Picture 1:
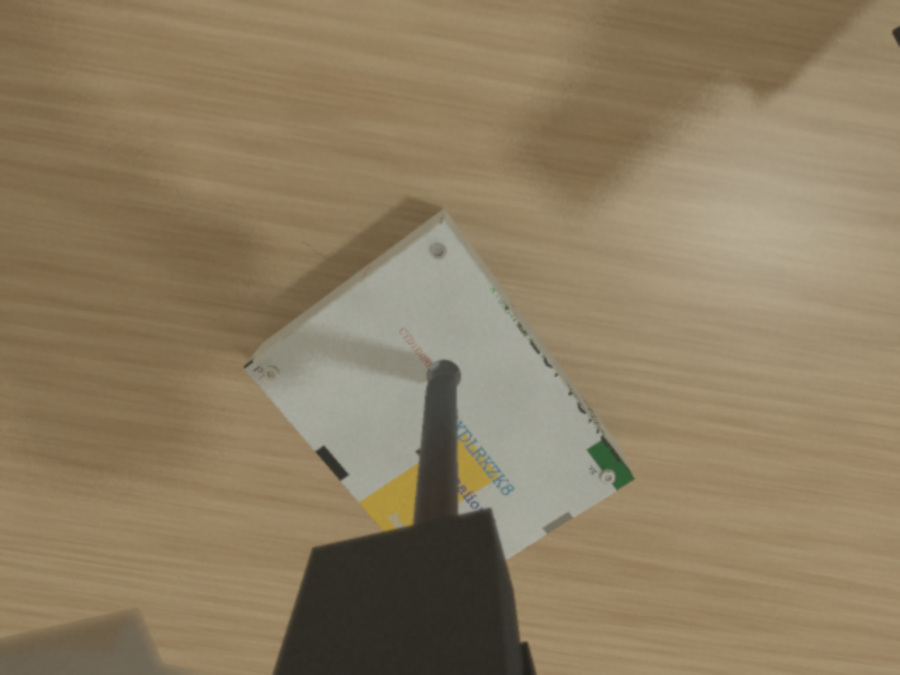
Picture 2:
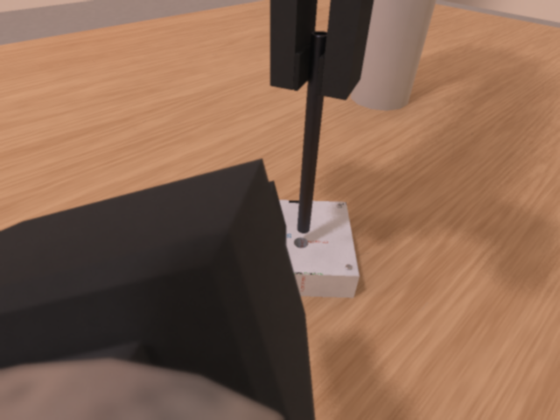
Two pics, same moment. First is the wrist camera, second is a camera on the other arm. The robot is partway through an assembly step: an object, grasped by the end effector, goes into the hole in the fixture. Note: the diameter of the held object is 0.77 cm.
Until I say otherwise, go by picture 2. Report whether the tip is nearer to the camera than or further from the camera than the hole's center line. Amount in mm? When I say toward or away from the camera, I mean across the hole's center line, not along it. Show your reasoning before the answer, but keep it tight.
Picture 2: tip at (303, 229), hole at (301, 242)
Picture 1: tip at (441, 390), hole at (443, 376)
Let g be the gap along the axis, d the offset away from picture 2's camera, and s the offset to the right in picture 2
s ≈ 0.7 mm
In picture 2 it looks 8.2 mm out along the axis: 0.68 g + 0.73 d = 8.2
In picture 1 it looks -0.4 mm across the axis (right is positive): -0.83 d - 0.55 s = -0.4
Solving: g = 12.0 mm, d = 0.0 mm
Final answer: 0.0 mm

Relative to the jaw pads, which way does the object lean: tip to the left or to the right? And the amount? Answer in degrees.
0 deg

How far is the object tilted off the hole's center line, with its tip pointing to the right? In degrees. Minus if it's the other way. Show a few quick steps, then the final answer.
Tip at (303, 229)
50 mm back along its center line: (309, 157)
If it were straight, that would be at (309, 157)
The difference has a component of 0.2 px to the right
At about 2.02 px/mm, that's 0.2 / 2.02 = 0.1 mm
Its tail end leans asin(0.1 / 50) = 0° that way
Final answer: 0
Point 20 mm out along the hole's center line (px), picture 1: (442, 405)
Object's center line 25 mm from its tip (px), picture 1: (439, 433)
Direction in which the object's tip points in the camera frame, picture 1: [0.02, -0.28, 0.96]
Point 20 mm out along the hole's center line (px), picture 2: (303, 218)
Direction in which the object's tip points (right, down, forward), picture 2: [-0.02, 0.75, 0.66]
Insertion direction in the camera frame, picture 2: [-0.02, 0.75, 0.66]
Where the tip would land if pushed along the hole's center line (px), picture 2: (302, 242)
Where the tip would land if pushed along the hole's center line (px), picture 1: (442, 374)
